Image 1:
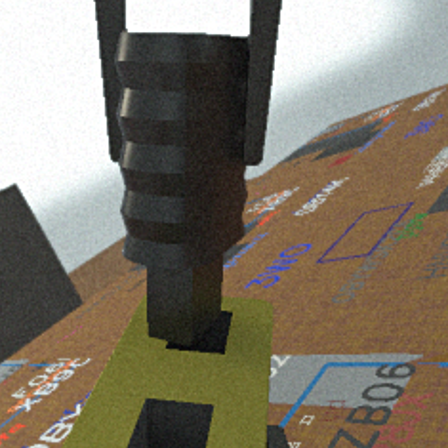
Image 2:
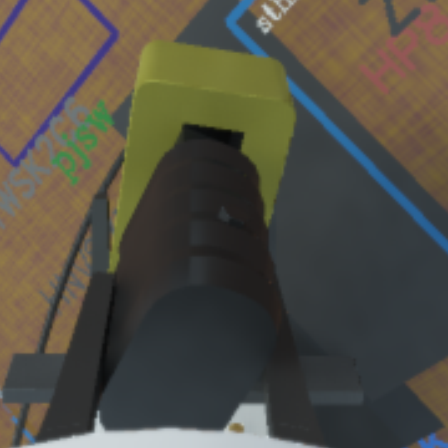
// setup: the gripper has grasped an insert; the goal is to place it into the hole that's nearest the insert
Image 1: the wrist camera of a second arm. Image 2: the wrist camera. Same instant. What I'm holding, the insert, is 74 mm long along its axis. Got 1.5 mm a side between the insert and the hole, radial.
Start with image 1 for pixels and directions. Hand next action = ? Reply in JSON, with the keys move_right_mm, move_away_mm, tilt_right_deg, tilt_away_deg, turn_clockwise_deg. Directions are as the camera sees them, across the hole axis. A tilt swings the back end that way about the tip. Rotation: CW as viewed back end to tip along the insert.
{"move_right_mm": 4.3, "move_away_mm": -0.4, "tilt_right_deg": 0, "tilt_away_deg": -3, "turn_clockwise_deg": -15}
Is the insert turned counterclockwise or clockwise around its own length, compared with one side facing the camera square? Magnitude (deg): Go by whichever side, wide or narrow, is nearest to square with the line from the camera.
24.3° clockwise
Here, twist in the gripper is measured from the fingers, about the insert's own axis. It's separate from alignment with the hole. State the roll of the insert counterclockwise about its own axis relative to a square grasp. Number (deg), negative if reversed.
-24.5
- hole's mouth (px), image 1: (201, 329)
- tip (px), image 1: (185, 326)
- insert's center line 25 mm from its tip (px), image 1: (187, 241)
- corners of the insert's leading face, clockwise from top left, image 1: (149, 337), (181, 308), (219, 316), (190, 346)
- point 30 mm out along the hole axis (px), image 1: (203, 227)
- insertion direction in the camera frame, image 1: [-0.01, 0.89, 0.46]
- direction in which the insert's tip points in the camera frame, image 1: [-0.02, 0.91, 0.42]
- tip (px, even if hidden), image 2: (189, 168)
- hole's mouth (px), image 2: (205, 168)
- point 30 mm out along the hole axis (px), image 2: (206, 237)
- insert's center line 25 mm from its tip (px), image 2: (188, 220)
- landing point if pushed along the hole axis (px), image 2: (189, 167)
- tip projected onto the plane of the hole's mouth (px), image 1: (185, 328)
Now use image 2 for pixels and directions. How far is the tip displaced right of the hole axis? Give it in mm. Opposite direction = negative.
-4.3
